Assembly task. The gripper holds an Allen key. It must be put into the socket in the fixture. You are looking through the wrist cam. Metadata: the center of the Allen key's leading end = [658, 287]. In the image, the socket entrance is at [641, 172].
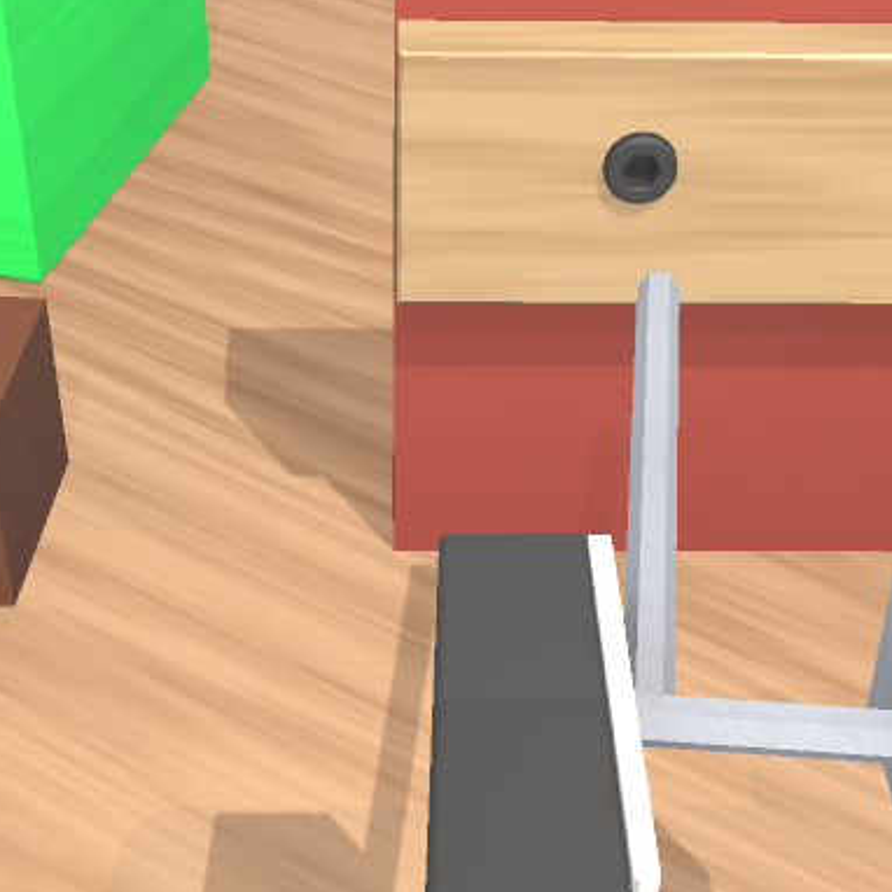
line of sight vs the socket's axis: 28.8°
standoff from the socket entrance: 24.4 mm
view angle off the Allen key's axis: 31.6°
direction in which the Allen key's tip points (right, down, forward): [0.10, -0.67, 0.73]
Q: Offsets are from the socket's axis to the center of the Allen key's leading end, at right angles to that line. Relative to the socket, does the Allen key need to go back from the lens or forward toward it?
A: Back from the lens, 3.1 mm.
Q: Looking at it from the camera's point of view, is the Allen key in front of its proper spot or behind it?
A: front
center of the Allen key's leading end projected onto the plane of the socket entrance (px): [628, 144]
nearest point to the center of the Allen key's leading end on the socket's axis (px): [672, 317]
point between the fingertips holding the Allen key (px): [743, 622]
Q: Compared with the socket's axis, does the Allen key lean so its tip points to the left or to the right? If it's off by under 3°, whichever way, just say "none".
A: right
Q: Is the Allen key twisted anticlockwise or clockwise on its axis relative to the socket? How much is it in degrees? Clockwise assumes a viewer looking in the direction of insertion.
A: anticlockwise, 1.2°
